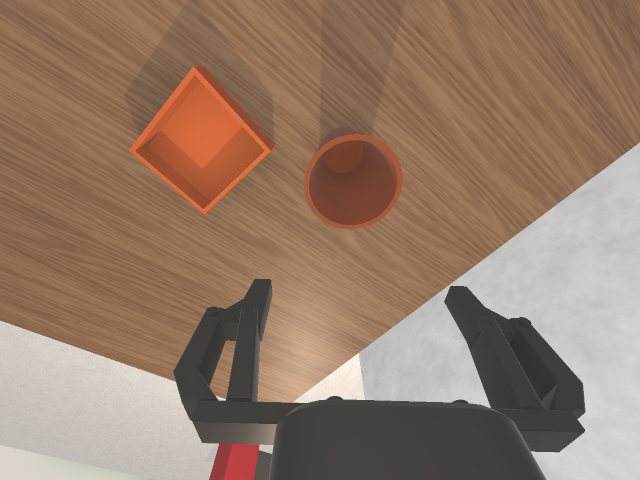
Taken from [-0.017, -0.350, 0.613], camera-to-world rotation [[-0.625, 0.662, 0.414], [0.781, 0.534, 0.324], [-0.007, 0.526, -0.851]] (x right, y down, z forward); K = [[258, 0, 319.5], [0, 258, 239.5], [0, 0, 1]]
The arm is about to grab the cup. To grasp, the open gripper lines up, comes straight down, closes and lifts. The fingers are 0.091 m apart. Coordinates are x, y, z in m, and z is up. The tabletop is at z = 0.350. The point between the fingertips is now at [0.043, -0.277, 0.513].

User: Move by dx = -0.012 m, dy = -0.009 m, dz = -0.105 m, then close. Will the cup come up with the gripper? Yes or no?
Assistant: Yes

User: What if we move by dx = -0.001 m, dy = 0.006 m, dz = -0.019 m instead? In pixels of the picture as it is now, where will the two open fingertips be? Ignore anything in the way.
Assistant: [287, 269] and [442, 275]

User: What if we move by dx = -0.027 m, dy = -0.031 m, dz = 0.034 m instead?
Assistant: [220, 265] and [499, 275]

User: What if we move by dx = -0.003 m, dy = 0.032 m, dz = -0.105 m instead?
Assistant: [322, 222] and [423, 226]

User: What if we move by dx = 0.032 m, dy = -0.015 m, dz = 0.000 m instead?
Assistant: [217, 308] and [382, 314]

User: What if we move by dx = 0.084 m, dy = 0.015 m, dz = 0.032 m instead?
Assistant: [203, 426] and [364, 431]

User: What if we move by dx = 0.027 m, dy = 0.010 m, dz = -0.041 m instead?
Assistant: [272, 277] and [400, 282]

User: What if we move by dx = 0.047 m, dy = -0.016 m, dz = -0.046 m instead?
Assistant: [228, 271] and [353, 276]

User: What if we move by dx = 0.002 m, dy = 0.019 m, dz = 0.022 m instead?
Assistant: [295, 342] and [487, 348]
